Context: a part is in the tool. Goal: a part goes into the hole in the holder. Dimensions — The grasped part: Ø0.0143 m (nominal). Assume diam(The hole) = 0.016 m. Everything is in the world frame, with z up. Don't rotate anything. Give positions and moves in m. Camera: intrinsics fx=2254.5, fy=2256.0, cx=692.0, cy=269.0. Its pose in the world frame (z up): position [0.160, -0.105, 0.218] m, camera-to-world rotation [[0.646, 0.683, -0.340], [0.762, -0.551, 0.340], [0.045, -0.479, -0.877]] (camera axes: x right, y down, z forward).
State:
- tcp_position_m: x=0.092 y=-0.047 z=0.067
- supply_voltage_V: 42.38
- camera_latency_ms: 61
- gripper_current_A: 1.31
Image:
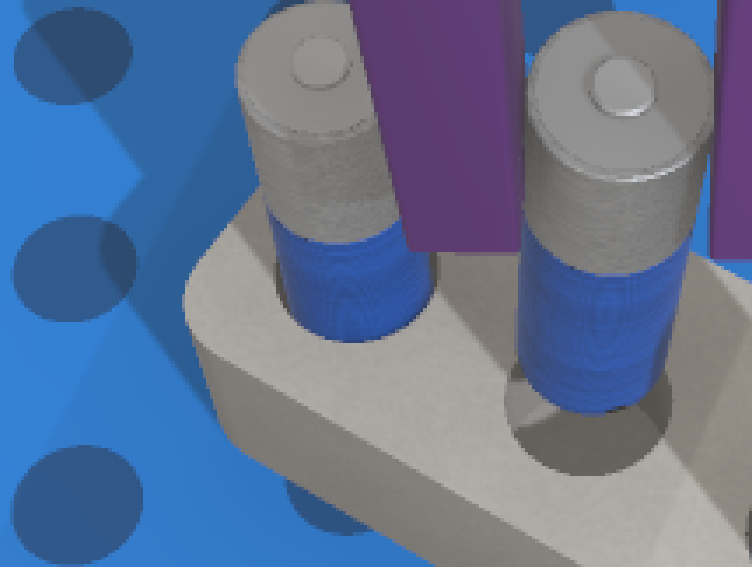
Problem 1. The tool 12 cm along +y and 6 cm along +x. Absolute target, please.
x=0.152 y=0.073 z=0.067
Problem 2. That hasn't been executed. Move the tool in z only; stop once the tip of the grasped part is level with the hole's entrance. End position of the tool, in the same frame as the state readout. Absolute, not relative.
x=0.092 y=-0.047 z=0.062
